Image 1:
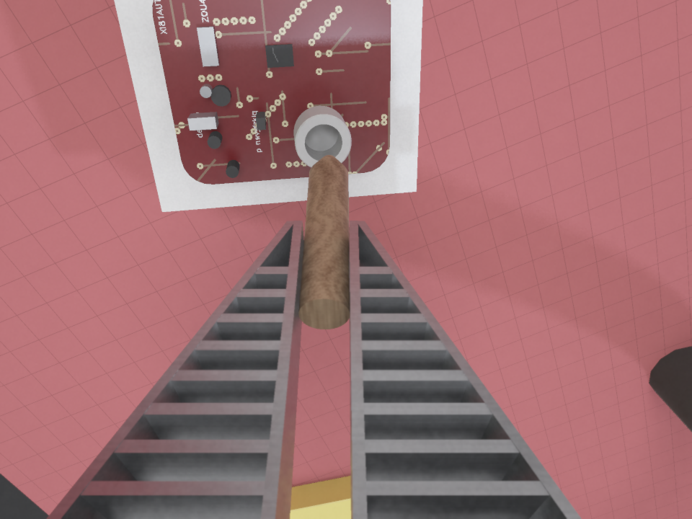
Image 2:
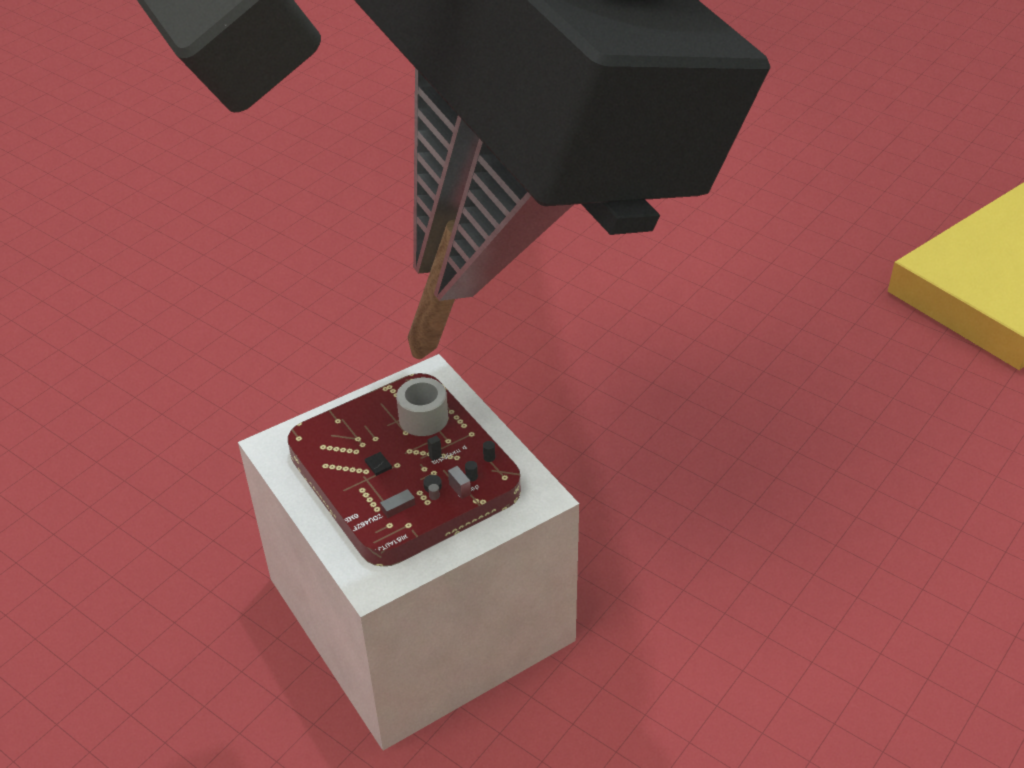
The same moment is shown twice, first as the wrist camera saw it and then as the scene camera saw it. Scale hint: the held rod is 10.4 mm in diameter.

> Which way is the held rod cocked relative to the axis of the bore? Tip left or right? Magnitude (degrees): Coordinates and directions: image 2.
Left, 20°
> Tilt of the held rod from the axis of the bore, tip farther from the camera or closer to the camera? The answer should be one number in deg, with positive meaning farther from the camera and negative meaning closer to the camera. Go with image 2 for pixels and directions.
-2
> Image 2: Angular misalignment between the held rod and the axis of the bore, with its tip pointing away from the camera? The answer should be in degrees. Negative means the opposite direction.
-2
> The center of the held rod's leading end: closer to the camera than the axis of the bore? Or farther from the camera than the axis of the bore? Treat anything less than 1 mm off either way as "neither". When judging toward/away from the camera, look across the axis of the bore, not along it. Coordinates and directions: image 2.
neither
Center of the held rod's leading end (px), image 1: x=329, y=161
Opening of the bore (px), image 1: x=323, y=143
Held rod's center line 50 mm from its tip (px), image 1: x=324, y=309
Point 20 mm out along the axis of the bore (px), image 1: x=330, y=164
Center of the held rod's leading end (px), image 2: x=417, y=355
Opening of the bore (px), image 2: x=421, y=393
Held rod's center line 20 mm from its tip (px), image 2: x=434, y=308
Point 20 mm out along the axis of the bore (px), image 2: x=417, y=349
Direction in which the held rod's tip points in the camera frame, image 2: [-0.31, 0.74, 0.60]
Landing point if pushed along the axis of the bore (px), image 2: x=421, y=393
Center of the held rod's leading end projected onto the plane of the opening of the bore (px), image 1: x=323, y=143
